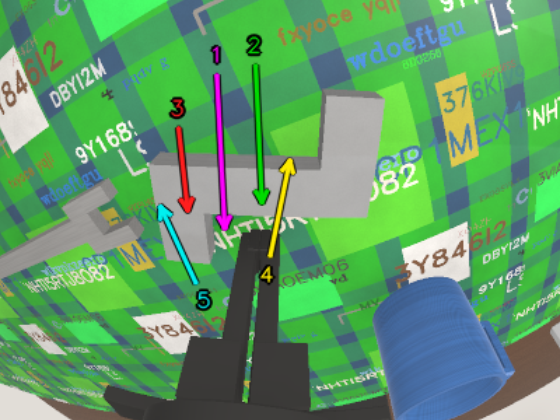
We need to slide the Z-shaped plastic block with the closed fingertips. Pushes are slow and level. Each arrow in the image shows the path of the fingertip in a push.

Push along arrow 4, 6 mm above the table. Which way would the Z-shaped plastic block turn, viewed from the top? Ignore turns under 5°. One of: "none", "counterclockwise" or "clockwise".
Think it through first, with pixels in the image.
The push goes from [270, 255] to [289, 160].
In the image, it goes mostly up.
The center of mass is at [260, 185].
The push's line passes right of the center of mass.
Pushing up, right of the center of mass, turns it counterclockwise.
Answer: counterclockwise
